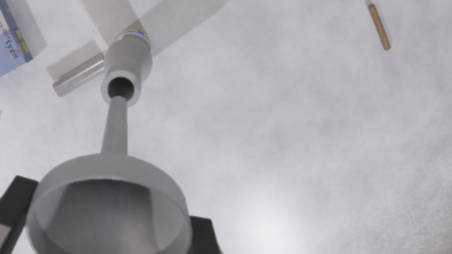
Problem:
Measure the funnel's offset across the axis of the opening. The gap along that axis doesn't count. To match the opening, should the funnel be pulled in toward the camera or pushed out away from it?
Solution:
Pulled in
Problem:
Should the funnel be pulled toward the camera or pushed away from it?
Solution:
pulled
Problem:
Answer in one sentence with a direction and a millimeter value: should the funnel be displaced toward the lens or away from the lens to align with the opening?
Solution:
It should be displaced 4 mm toward the lens.
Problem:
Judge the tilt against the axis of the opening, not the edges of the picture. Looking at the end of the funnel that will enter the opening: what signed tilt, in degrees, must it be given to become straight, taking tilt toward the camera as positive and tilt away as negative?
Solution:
-8°
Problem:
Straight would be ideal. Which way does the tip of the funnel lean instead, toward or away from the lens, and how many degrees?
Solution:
Toward the lens, 8°
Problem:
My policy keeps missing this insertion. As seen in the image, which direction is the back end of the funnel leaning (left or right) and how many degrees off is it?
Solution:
Right, 4 degrees
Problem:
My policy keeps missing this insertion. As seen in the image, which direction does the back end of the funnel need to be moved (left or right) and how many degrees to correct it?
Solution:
Left, 4 degrees
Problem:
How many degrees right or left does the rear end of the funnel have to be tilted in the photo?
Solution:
4° left.
